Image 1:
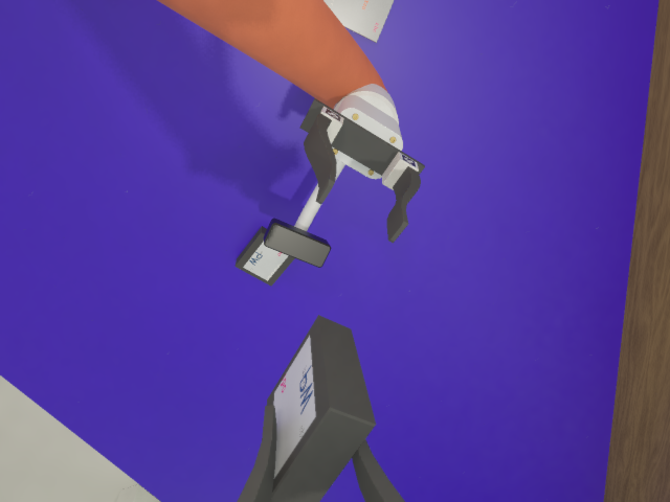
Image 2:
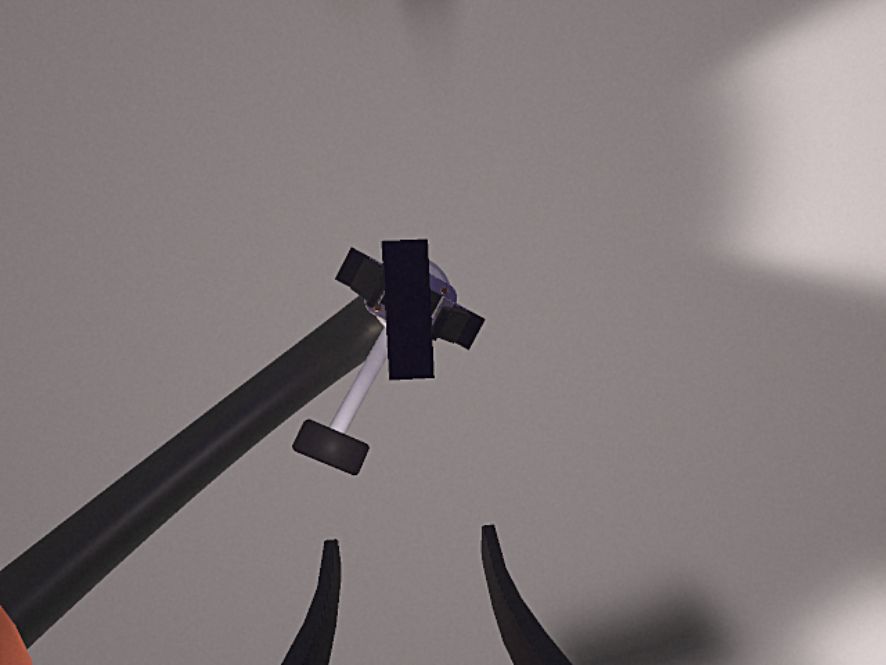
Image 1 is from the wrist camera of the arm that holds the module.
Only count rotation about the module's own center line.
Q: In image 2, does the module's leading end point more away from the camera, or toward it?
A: Toward
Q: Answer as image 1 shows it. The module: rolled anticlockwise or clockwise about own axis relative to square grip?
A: Clockwise
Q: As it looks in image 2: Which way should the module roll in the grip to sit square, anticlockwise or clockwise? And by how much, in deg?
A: Clockwise, 31°
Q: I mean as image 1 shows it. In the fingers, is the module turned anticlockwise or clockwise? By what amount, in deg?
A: Clockwise, 31°
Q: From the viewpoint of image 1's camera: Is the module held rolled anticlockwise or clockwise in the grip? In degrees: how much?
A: Clockwise, 31°
